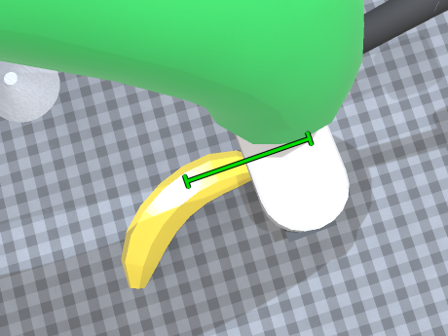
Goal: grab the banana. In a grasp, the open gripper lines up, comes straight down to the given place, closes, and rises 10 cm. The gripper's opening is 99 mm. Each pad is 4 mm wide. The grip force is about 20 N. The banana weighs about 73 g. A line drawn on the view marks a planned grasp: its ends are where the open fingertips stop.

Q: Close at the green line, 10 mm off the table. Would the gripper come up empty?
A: Yes.
